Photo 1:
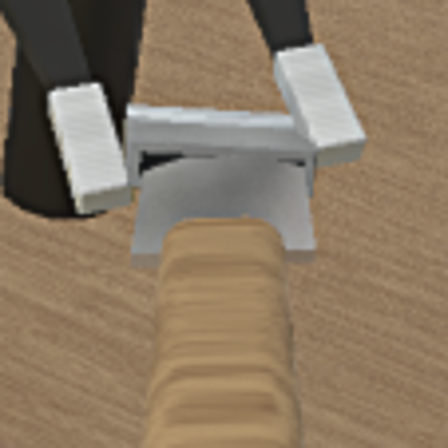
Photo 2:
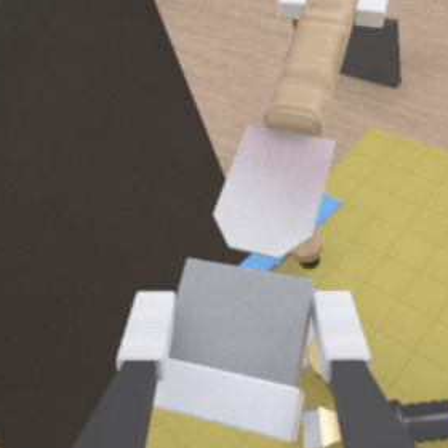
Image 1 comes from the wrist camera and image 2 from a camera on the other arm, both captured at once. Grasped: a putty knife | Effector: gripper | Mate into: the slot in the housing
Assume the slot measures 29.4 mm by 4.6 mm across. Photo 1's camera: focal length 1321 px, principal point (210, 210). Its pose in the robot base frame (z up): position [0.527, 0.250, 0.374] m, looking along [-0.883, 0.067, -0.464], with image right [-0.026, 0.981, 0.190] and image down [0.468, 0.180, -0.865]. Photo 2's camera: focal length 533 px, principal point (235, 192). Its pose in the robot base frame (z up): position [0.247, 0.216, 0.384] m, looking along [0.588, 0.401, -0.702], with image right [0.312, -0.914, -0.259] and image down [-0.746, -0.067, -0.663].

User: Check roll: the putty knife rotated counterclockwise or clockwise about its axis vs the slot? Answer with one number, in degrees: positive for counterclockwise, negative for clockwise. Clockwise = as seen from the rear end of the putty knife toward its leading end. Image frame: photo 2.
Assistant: 6
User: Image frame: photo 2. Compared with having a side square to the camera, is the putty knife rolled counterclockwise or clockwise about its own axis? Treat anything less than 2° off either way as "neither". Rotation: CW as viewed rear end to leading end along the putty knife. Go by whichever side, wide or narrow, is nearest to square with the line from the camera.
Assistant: clockwise
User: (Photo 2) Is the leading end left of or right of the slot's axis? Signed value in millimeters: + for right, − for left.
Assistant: -0.6
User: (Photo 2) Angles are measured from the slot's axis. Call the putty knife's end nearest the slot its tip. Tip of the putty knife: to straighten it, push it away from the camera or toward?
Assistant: Away
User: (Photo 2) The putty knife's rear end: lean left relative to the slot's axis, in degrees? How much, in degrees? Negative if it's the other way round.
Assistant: -4
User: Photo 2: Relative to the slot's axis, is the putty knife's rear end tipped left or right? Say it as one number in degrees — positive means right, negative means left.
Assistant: 4
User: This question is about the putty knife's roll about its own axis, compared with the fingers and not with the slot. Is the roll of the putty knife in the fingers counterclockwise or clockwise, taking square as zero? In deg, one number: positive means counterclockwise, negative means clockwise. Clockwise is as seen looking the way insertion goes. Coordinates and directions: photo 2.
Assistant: 2
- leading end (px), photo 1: (223, 158)
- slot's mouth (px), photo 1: (221, 168)
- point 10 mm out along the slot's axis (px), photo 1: (224, 178)
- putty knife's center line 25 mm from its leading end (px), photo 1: (223, 215)
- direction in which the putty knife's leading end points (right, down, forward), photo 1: [0.01, -0.39, 0.92]
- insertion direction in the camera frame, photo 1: [-0.03, -0.20, 0.98]
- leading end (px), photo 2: (253, 252)
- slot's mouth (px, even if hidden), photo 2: (251, 272)
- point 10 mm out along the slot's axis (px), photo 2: (259, 237)
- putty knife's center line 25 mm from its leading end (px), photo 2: (277, 177)
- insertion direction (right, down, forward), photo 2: [-0.23, 0.90, -0.36]
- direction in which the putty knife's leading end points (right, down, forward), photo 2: [-0.29, 0.80, -0.53]
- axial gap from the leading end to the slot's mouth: 4.7 mm
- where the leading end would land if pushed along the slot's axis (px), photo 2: (249, 270)
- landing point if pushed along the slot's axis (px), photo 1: (222, 154)
